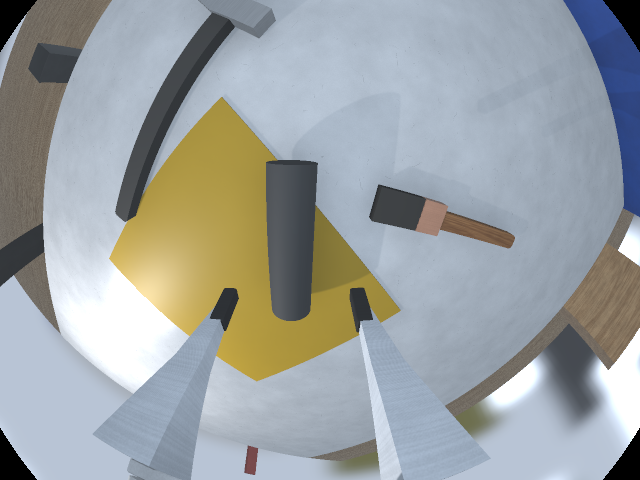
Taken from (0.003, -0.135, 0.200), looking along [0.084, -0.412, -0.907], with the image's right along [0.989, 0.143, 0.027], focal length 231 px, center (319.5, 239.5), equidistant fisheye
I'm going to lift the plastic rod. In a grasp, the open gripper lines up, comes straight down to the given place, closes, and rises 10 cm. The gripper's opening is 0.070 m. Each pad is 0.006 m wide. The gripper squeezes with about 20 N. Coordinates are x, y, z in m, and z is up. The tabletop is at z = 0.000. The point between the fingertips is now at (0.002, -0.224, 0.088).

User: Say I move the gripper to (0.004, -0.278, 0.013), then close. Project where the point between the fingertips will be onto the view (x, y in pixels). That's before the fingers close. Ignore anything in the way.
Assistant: (295, 290)

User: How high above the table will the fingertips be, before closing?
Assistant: 0.013 m

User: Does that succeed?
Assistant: Yes

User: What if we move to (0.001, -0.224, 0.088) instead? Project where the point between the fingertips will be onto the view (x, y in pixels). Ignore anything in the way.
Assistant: (290, 294)

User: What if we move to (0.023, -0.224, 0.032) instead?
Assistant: (322, 254)

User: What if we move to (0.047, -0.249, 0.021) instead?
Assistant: (343, 274)

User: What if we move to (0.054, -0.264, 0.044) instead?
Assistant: (350, 304)

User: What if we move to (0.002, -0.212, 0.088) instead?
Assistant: (294, 279)

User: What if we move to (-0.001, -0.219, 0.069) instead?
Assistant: (290, 270)

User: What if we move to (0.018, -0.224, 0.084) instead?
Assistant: (317, 292)

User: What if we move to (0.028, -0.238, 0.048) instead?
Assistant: (326, 280)
